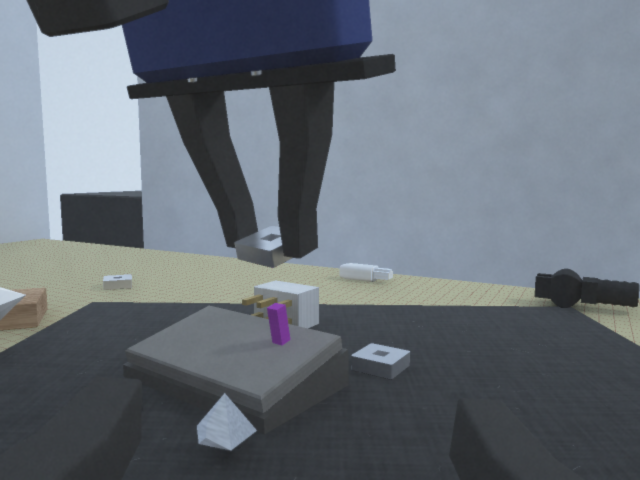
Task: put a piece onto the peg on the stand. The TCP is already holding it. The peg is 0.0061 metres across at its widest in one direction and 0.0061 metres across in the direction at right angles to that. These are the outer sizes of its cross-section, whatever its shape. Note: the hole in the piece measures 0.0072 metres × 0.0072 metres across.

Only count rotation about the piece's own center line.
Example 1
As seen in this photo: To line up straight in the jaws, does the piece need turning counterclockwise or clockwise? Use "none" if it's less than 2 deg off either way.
Counterclockwise
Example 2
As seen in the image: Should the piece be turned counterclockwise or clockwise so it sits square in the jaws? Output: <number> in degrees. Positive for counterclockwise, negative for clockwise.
5
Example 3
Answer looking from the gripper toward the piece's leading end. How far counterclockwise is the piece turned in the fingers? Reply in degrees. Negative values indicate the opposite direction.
-5
